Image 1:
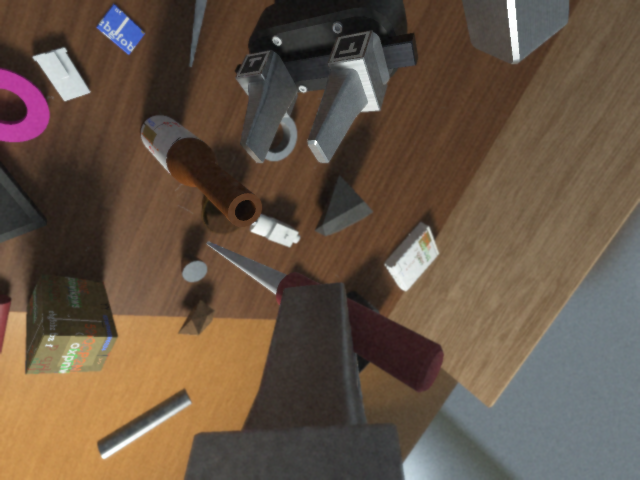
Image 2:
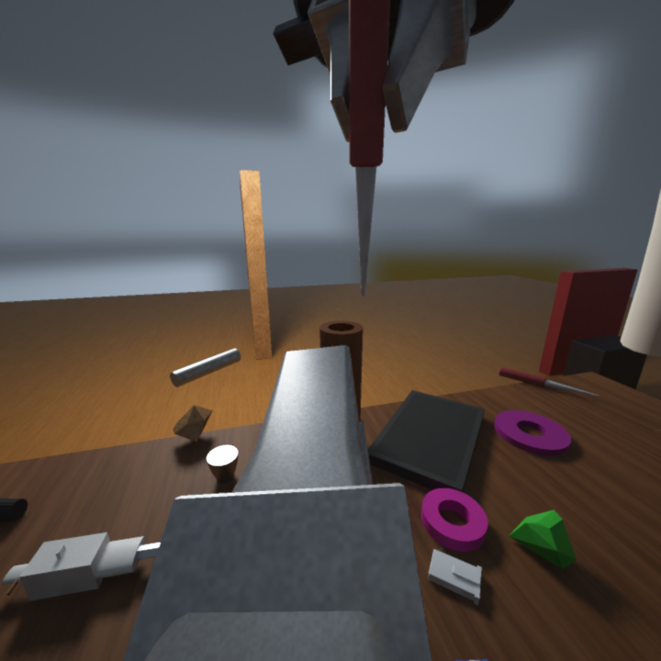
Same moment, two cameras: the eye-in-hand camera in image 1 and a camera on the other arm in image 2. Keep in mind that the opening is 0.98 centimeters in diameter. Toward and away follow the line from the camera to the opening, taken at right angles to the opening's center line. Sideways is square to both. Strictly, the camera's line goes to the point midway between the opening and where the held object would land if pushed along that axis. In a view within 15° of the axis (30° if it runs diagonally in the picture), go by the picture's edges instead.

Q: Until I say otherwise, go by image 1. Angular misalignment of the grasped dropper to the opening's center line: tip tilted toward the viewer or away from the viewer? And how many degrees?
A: Away, 1 deg
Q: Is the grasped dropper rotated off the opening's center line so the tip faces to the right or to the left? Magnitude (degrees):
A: Left, 13 deg
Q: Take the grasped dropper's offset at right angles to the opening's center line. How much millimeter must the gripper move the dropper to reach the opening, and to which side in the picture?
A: 20.1 mm to the right
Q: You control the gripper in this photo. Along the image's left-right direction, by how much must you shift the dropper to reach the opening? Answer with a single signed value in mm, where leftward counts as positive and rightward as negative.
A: -20.1 mm
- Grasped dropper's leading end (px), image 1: (208, 243)
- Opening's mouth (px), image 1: (245, 210)
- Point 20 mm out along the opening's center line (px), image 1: (267, 230)
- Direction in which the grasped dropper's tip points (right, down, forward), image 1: [-0.72, -0.28, 0.63]
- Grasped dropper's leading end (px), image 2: (363, 295)
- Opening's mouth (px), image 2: (341, 327)
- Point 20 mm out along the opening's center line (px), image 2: (341, 272)
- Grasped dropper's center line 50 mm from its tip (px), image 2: (366, 158)
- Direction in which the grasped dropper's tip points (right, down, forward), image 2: [0.03, 0.86, 0.52]
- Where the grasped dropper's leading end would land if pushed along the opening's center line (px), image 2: (362, 313)
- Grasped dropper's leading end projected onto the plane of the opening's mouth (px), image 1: (201, 234)
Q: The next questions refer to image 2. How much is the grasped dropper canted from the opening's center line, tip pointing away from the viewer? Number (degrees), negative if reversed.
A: 13
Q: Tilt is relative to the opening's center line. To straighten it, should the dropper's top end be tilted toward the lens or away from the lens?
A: Away from the lens, 13 degrees.
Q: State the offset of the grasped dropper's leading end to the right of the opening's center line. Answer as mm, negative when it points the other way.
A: 8.3
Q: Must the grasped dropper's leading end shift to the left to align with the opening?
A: Yes
